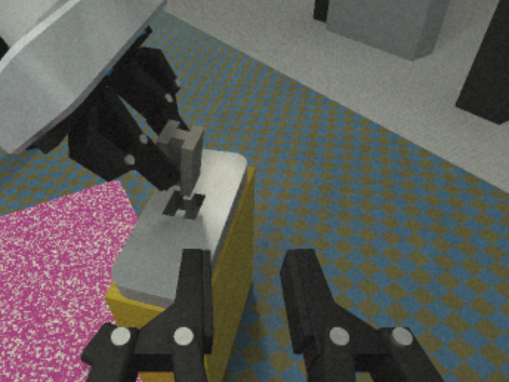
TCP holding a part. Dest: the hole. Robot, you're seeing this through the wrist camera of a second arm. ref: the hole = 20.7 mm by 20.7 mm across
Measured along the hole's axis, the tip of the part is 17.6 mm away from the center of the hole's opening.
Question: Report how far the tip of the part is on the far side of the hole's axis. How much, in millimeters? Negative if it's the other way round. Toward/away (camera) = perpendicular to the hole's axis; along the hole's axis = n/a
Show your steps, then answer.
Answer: Tip at [179, 181], hole at [184, 204]
Gap along the axis ≈ 17.6 mm
Pushed straight in, it lands at [183, 203]
Its miss has a component of 1.3 px to the far side
Scale that way ≈ 1.2 px/mm
Offset = 1.3 / 1.2 = 1.1 mm
Answer: 1.1
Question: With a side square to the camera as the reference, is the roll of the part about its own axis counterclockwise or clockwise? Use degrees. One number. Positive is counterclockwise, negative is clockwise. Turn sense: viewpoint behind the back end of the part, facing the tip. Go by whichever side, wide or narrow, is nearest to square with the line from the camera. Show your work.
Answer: Across its tip, its midline runs from [163, 177] to [195, 185]
Square to the camera, that would run from [162, 180] to [195, 182]
So it's rolled about 18° clockwise
Answer: -18
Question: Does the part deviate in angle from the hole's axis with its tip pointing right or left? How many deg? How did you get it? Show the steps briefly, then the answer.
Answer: Tip at [179, 181]
30 mm back along its center line: [180, 138]
If it were straight, that would be at [170, 137]
The difference has a component of 9.5 px right
At about 2.0 px/mm, that's 9.5 / 2.0 = 4.8 mm
Its back end leans asin(4.8 / 30) = 9° that way, so its tip points left
Answer: left, 9 degrees
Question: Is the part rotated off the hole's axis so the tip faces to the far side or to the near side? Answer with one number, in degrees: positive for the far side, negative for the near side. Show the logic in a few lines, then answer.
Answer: Tip at [179, 181]
30 mm back along its center line: [180, 138]
If it were straight, that would be at [170, 137]
The difference has a component of 2.3 px to the near side
At about 1.19 px/mm, that's 2.3 / 1.19 = 1.9 mm
Its back end leans asin(1.9 / 30) = 4° that way, so its tip points to the far side
Answer: 4
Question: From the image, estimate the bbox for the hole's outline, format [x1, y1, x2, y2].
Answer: [162, 190, 205, 219]
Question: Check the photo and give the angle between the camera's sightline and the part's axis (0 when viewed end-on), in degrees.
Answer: 45 degrees
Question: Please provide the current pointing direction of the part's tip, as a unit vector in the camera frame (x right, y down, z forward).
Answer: [-0.05, 0.63, 0.78]
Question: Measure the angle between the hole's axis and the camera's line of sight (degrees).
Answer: 45 degrees
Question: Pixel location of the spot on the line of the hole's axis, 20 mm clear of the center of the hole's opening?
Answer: [179, 179]
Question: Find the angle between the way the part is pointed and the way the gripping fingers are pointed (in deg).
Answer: 43 degrees
